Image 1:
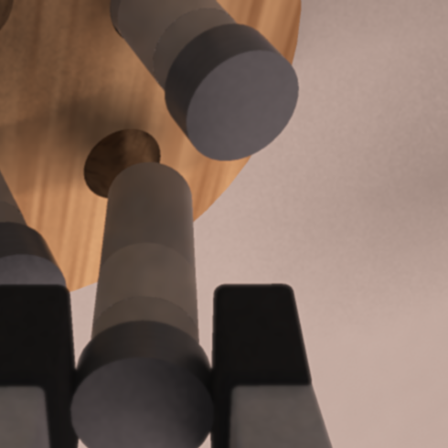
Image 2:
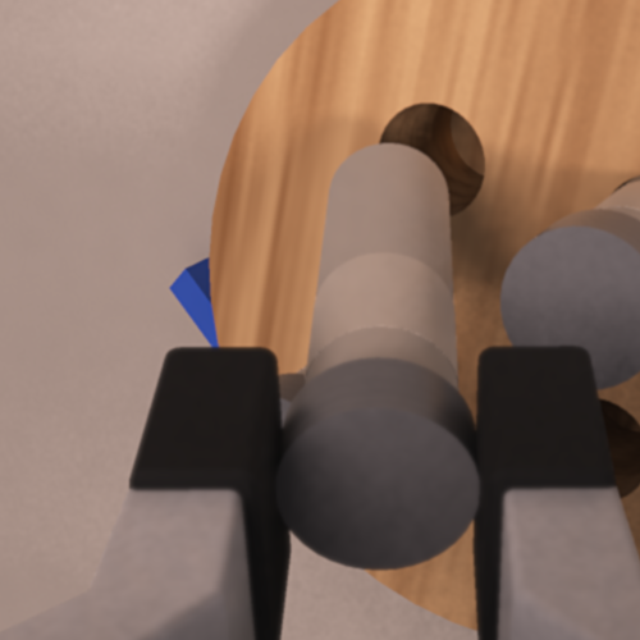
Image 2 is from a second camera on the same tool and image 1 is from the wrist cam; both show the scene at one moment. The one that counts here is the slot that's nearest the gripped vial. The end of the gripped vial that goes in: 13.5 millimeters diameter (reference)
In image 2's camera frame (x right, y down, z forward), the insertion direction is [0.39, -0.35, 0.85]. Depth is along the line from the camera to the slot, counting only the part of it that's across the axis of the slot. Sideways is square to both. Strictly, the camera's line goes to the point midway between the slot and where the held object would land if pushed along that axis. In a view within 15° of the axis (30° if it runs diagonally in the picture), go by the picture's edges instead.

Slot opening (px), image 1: x=122, y=164
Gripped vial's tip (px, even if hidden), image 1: x=150, y=198
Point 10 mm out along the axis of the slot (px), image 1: x=144, y=198
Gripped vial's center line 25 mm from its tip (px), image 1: x=147, y=279
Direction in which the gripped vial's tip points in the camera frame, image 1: [0.00, -0.56, 0.83]
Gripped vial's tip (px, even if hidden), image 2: x=388, y=195
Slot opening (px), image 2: x=430, y=161
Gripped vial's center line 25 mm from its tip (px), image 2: x=384, y=305
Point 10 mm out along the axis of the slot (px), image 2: x=397, y=178
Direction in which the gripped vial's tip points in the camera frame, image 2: [0.00, -0.56, 0.83]
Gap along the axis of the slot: 12.1 mm
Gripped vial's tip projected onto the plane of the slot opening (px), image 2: x=429, y=174
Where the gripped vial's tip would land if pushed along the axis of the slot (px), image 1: x=122, y=157
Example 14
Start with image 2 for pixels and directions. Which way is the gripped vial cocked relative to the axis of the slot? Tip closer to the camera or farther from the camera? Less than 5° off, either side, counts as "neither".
Farther
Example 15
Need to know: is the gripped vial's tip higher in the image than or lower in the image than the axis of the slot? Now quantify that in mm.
1.3 mm lower
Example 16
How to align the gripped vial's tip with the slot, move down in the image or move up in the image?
Up
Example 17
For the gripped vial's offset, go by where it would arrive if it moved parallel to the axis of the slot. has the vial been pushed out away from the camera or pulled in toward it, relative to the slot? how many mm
pushed out away from the camera, 0.9 mm
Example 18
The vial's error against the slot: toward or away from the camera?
Away
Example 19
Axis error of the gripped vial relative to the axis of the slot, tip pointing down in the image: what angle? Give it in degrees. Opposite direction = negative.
-22
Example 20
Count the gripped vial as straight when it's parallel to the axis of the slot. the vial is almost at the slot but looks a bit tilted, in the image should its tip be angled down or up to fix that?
its tip should be angled down.
